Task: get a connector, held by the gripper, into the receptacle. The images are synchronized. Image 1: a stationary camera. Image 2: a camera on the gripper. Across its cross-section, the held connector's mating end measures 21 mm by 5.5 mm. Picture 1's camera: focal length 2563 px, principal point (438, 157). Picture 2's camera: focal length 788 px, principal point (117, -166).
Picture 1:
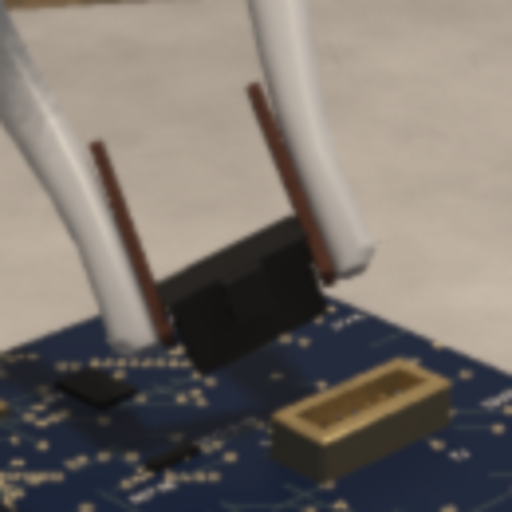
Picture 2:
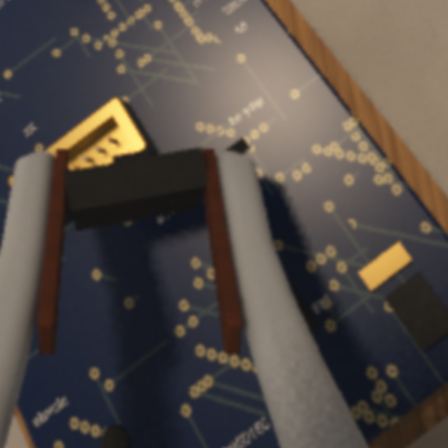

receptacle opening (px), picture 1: (362, 397)
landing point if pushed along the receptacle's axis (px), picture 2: (146, 204)
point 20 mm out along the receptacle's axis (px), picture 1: (363, 271)

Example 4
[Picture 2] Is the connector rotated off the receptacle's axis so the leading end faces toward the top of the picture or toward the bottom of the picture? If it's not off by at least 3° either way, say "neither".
down

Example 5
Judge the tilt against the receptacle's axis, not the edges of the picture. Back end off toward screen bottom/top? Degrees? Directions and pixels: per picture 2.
Toward screen top, 14.7°
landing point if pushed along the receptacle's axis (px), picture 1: (258, 383)
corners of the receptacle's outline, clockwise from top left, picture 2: (22, 182), (112, 114), (129, 142), (37, 212)

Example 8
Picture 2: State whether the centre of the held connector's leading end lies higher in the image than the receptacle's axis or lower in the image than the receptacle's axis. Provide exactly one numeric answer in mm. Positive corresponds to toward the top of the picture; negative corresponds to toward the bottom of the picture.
-5.1

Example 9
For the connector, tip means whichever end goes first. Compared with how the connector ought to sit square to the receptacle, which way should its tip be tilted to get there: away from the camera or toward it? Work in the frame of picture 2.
Toward it

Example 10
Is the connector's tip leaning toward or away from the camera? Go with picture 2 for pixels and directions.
It's leaning away from the camera.
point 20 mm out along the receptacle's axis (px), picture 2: (33, 154)
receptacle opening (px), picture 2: (75, 162)
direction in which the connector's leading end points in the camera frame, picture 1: [0.22, 0.77, 0.60]
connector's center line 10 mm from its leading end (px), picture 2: (135, 187)

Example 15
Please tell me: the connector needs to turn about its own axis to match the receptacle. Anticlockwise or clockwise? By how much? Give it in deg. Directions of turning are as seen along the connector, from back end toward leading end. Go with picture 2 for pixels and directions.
21.2° anticlockwise

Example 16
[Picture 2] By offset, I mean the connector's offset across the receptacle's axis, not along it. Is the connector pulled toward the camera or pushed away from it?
pulled
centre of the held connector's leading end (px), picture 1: (258, 336)
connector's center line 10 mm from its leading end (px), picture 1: (240, 285)
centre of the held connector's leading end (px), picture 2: (134, 203)

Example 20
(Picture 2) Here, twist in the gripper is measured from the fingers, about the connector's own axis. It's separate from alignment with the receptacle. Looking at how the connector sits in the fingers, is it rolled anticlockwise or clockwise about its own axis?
anticlockwise

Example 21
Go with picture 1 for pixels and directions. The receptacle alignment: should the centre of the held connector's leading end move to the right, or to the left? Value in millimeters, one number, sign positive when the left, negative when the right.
-15.0

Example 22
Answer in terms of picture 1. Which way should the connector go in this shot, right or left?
It should go right.
